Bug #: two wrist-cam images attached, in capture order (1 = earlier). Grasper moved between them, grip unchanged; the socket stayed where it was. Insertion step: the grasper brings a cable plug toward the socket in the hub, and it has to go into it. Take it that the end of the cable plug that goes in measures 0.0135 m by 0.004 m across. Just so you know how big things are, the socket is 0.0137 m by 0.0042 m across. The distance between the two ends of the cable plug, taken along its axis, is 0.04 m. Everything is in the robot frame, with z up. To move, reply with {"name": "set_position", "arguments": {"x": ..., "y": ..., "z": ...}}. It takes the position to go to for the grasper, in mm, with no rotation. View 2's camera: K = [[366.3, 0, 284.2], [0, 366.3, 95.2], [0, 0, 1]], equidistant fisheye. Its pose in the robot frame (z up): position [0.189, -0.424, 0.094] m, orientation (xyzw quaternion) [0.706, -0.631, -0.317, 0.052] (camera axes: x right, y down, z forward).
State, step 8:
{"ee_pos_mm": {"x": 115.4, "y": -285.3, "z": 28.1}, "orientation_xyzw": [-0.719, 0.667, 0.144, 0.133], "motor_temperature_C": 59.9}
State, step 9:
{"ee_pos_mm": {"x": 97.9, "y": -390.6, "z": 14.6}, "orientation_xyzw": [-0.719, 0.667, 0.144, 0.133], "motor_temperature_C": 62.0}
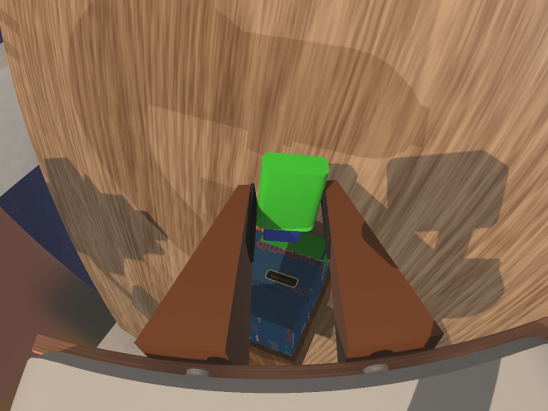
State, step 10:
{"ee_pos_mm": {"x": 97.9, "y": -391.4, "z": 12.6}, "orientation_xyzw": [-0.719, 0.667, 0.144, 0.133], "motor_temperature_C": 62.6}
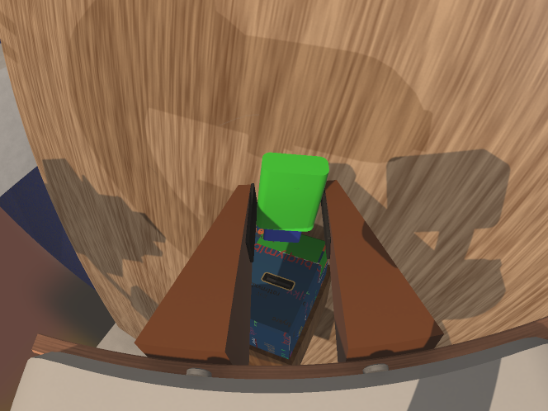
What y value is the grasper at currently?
-391.4 mm
